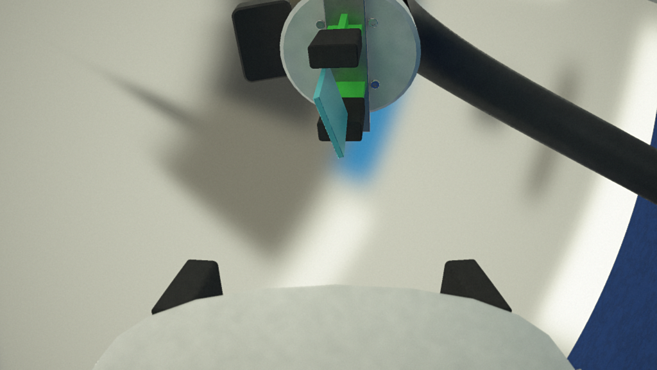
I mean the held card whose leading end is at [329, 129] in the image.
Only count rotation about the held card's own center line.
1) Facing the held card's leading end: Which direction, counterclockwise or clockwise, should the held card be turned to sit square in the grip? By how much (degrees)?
clockwise, 15°
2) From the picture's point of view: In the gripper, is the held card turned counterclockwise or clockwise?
counterclockwise
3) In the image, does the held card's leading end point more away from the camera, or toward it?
toward
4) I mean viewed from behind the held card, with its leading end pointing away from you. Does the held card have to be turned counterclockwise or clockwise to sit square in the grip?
counterclockwise
